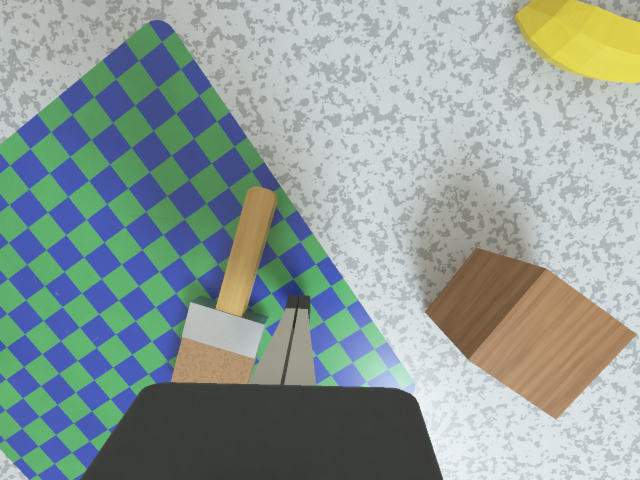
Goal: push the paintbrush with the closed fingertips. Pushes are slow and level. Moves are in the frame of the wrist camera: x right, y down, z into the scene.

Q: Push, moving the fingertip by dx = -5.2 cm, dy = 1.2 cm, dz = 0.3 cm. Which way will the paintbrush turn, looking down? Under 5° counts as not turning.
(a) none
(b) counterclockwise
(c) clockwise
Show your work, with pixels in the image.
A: The push goes from (299, 303) to (224, 318).
In the image, it goes mostly left.
The center of mass is at (228, 319).
The push's line passes through the center of mass.
Pushing left, through the center of mass, slides it with almost no turn.
Answer: a
